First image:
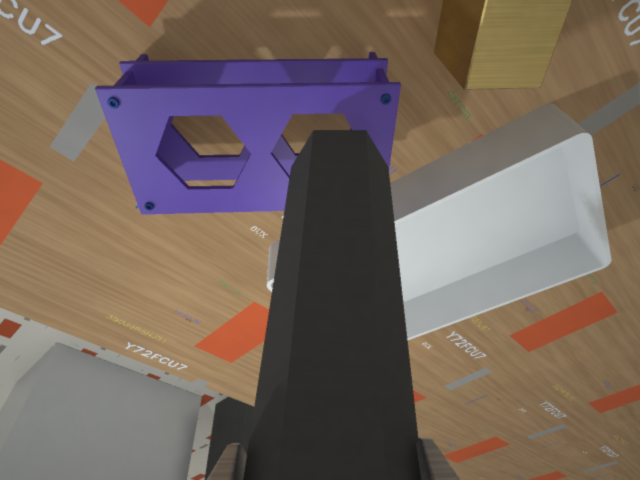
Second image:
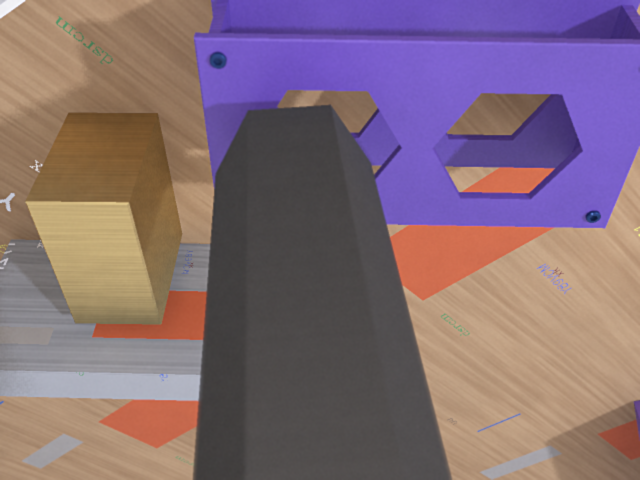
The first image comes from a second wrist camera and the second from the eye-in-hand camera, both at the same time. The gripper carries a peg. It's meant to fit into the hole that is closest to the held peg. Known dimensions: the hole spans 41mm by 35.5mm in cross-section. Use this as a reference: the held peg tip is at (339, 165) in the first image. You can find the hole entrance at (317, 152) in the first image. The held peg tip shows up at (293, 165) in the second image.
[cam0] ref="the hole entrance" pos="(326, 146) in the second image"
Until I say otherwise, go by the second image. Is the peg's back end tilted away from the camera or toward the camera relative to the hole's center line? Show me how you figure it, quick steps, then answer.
Tip at (293, 165)
50 mm back along its center line: (305, 296)
If it were straight, that would be at (282, 314)
The difference has a component of 16.9 px toward the camera
At about 3.08 px/mm, that's 16.9 / 3.08 = 5.5 mm
Its back end leans asin(5.5 / 50) = 6° that way, so its tip points away from the camera
So: toward
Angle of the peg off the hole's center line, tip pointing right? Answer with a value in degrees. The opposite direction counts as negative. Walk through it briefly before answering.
Tip at (293, 165)
50 mm back along its center line: (305, 296)
If it were straight, that would be at (282, 314)
The difference has a component of 22.0 px right
At about 4.81 px/mm, that's 22.0 / 4.81 = 4.6 mm
Its back end leans asin(4.6 / 50) = 5° that way, so its tip points left
So: -5
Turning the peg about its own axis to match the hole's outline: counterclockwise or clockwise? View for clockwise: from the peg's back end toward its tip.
clockwise
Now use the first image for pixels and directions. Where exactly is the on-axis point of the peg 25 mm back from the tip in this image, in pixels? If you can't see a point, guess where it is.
(338, 205)
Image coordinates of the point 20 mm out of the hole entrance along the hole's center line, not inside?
(320, 177)
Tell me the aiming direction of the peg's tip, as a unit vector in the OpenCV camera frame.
[0.05, -0.74, 0.67]
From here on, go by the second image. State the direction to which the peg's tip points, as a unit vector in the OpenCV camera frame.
[-0.08, -0.62, 0.78]
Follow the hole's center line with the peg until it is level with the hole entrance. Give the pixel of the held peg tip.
(294, 144)
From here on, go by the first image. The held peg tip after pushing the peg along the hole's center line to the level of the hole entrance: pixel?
(337, 153)
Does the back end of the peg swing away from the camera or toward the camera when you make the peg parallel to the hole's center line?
toward
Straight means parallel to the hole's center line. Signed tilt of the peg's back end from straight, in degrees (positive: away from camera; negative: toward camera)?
+5°
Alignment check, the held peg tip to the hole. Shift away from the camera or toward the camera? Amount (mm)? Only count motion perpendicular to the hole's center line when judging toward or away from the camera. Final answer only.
toward, 1.9 mm
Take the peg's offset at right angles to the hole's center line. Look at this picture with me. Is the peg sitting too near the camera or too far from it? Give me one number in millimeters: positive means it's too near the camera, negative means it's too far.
-1.9 mm
